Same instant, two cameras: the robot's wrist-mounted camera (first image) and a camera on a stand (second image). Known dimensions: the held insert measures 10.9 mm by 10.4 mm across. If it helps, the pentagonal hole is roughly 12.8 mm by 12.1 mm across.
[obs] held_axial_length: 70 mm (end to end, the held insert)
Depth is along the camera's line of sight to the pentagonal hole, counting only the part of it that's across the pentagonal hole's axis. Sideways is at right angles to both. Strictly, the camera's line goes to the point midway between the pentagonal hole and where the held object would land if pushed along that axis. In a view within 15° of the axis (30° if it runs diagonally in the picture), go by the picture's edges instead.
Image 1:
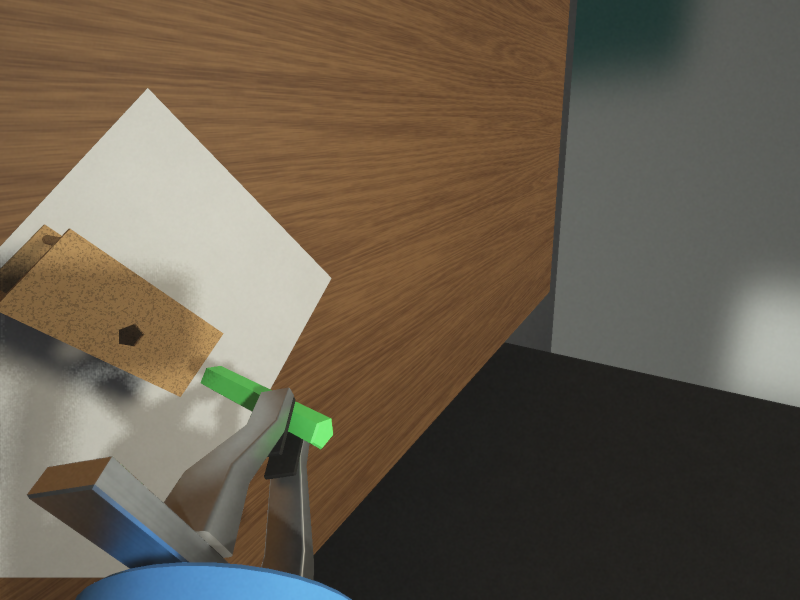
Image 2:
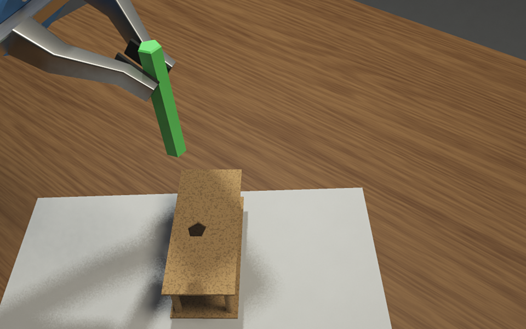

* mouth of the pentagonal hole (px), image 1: x=130, y=335
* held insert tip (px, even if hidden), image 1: x=211, y=376
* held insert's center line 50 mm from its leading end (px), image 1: x=285, y=414
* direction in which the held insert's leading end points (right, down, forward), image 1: [-0.81, -0.18, 0.56]
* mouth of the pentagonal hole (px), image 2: x=196, y=229
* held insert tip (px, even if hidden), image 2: x=176, y=151
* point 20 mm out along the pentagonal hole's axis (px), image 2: x=192, y=212
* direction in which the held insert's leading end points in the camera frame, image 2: [0.05, 0.67, 0.74]
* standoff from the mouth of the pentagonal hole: 78.9 mm
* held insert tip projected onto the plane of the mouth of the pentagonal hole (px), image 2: x=193, y=229
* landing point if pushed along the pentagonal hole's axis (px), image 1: x=128, y=339

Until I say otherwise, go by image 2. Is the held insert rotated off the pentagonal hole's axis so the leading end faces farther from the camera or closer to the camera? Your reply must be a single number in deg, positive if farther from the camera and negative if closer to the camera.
-1

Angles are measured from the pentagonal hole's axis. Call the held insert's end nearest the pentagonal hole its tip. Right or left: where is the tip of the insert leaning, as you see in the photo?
right

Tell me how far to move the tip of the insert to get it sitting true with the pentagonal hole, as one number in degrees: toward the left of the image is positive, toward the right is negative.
2°

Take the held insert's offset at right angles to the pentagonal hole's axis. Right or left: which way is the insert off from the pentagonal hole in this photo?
It's off to the left.

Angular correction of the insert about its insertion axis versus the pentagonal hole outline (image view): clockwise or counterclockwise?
counterclockwise

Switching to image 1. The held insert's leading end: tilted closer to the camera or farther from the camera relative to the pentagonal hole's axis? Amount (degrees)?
farther, 1°
